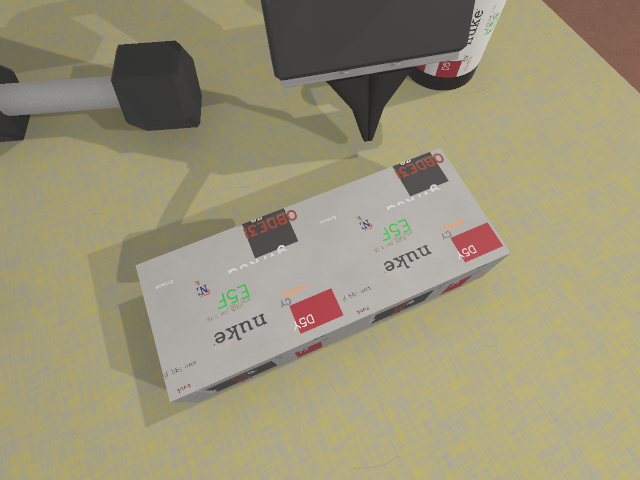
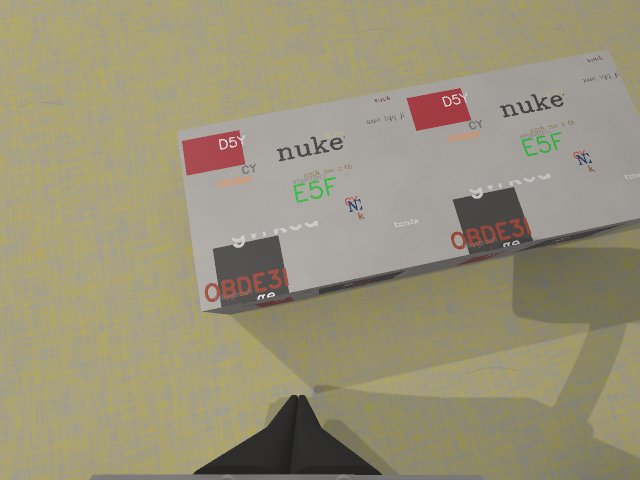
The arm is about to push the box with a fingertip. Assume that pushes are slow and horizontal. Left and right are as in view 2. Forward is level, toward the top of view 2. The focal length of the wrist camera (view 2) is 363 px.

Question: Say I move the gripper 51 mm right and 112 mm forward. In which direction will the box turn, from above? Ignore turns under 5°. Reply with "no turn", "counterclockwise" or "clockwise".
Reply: clockwise
